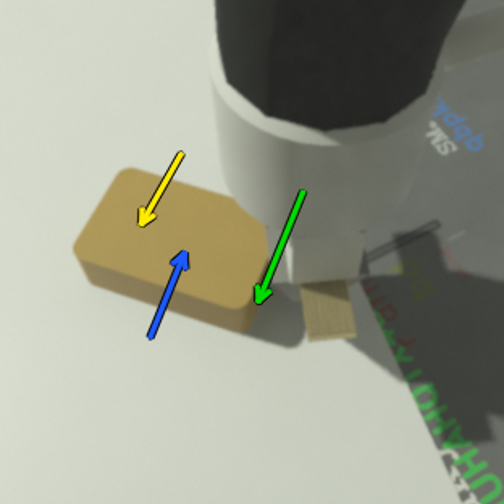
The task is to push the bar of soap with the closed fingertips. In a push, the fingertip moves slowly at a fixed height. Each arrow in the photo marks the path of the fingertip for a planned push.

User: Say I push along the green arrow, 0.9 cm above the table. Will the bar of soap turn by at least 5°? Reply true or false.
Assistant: true

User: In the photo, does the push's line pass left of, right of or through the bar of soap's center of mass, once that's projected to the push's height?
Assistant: Right of it

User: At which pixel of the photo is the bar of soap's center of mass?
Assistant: (182, 248)

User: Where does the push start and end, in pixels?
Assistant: From (302, 192) to (258, 301)
